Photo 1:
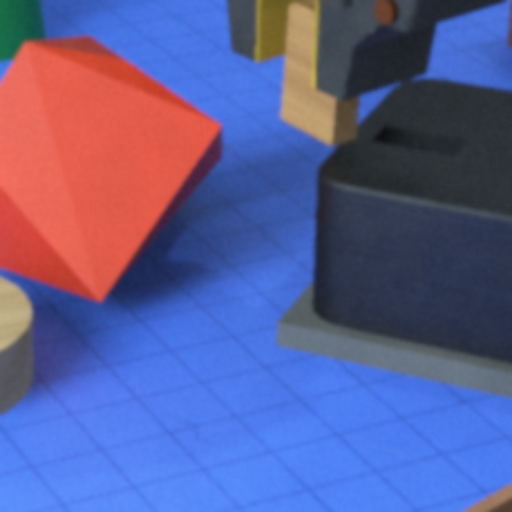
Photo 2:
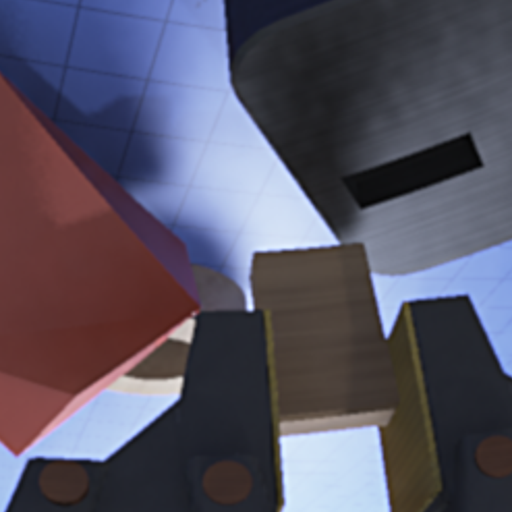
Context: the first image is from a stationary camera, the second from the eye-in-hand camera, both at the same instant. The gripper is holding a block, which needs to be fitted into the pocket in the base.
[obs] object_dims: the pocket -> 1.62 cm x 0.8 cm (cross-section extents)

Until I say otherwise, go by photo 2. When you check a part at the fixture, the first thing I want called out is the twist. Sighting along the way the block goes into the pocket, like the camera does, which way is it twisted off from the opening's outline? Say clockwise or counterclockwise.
clockwise
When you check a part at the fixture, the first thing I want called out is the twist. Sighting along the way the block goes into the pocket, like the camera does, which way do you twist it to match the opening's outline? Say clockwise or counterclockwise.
counterclockwise
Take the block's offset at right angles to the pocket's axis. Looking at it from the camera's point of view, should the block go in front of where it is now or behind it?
front
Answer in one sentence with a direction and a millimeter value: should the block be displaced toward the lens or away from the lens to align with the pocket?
It should be displaced 11.4 mm toward the lens.
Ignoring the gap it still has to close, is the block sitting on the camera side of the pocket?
No
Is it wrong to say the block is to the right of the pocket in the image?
Yes
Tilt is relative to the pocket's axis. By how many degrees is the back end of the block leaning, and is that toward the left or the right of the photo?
3°, toward the right.
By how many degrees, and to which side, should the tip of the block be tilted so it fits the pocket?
3° to the right
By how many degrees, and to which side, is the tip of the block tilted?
3° to the left
